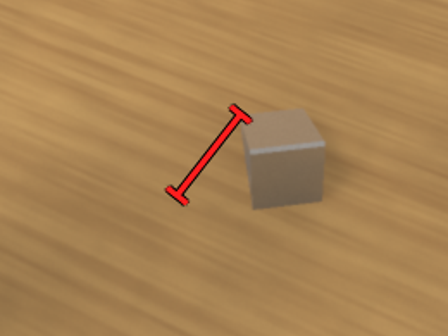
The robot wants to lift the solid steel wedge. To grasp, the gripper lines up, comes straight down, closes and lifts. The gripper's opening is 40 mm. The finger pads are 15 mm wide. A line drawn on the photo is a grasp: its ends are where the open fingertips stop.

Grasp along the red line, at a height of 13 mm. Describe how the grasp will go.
It slips out of the fingers as they lift.
